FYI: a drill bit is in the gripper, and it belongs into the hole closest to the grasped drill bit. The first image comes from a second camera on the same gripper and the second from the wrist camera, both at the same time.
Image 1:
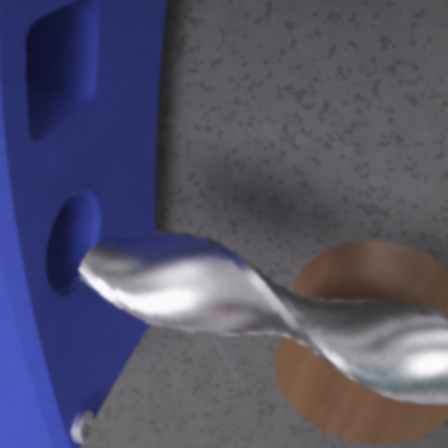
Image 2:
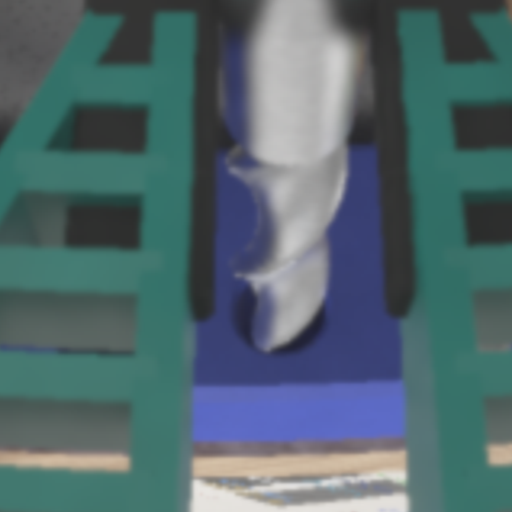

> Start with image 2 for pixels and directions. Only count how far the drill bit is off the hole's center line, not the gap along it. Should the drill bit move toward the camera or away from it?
away
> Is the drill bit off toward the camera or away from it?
toward
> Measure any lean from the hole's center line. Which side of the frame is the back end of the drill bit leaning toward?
Right
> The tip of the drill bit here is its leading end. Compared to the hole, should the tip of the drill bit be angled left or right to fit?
Right.
